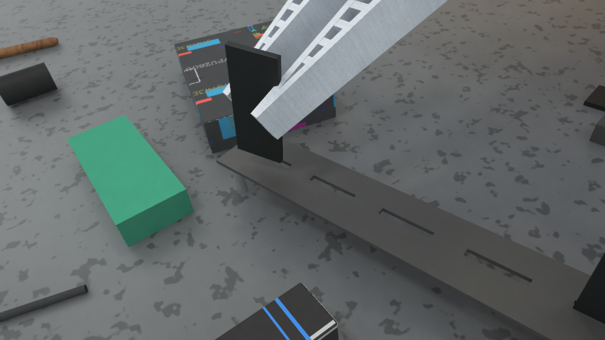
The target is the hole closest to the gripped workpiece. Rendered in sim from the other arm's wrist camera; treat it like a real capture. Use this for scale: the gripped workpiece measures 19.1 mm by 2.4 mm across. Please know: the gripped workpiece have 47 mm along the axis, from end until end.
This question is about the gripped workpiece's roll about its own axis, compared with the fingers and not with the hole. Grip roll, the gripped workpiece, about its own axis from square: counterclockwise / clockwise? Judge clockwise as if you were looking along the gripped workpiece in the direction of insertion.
counterclockwise
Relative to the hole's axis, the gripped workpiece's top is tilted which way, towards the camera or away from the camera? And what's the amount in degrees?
7° towards
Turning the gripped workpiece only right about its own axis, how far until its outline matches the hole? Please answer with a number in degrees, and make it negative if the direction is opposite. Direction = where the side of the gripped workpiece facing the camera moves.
-15
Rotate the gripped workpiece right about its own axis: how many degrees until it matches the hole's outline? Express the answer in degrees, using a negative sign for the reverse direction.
-15
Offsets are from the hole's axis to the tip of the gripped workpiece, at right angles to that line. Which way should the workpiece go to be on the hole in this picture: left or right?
right
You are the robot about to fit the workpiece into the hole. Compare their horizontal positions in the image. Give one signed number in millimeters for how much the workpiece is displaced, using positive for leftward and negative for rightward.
+4.3 mm
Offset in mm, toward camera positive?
4.1 mm
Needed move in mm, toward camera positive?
-4.1 mm
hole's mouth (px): (271, 158)
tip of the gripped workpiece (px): (260, 154)
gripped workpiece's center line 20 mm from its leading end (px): (257, 115)
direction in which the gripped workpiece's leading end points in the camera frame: [-0.02, 0.67, 0.74]
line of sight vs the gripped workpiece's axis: 45°
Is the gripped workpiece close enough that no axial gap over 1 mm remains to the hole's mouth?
no
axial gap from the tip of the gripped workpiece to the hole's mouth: 6.2 mm
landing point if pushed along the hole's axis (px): (262, 166)
